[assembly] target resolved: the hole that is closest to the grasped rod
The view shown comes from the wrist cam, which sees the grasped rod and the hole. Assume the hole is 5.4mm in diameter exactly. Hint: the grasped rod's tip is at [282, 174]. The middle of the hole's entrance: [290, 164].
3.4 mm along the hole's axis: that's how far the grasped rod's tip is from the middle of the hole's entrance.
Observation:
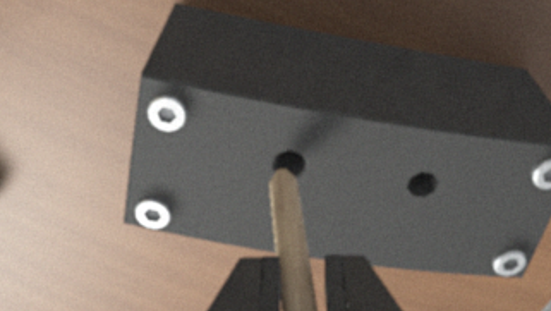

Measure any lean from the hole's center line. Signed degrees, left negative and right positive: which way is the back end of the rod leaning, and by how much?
+5°

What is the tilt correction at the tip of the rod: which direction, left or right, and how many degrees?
Right, 5°

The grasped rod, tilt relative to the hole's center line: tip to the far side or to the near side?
Near side

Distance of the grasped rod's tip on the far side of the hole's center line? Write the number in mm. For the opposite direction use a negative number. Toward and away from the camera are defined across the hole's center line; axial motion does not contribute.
-0.2

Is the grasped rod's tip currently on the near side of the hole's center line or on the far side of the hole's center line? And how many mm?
0.2 mm to the near side
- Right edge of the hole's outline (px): [305, 165]
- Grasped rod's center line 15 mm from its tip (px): [289, 232]
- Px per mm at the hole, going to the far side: 4.8
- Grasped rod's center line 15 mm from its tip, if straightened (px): [281, 230]
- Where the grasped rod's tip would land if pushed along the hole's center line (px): [282, 163]
